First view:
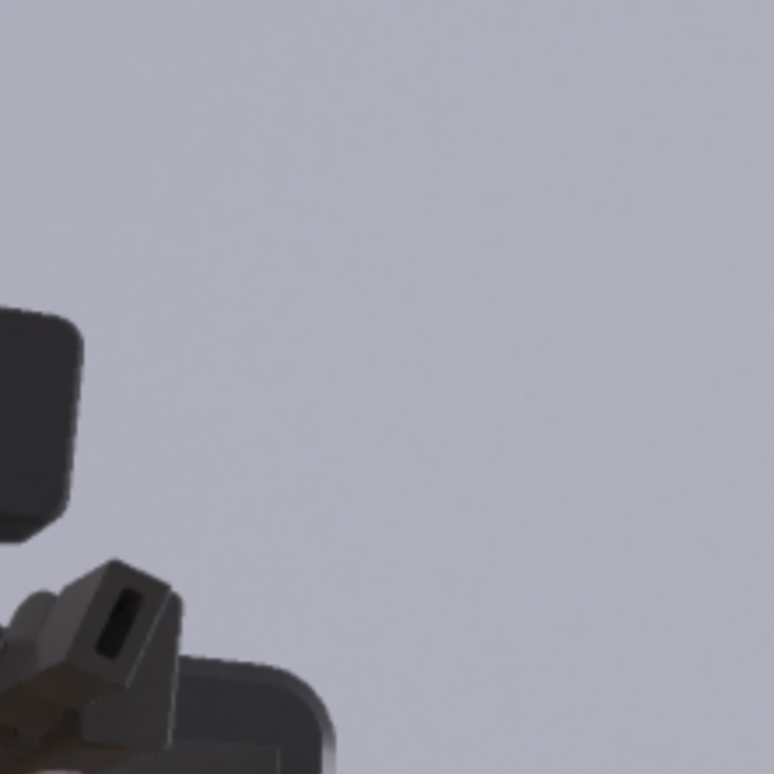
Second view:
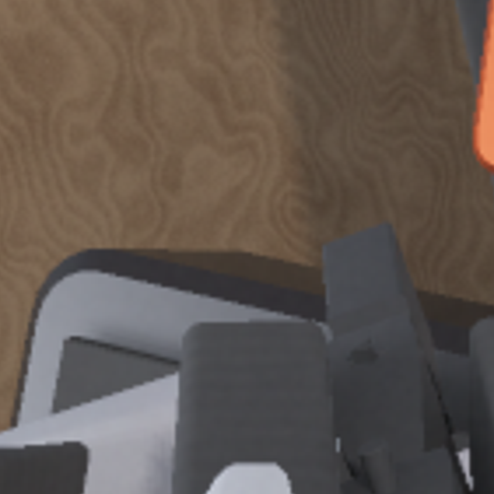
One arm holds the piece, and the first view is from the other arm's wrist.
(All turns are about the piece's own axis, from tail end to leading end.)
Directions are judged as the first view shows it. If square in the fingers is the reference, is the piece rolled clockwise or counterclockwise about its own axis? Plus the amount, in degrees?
clockwise, 19°
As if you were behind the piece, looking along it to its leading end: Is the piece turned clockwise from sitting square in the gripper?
no
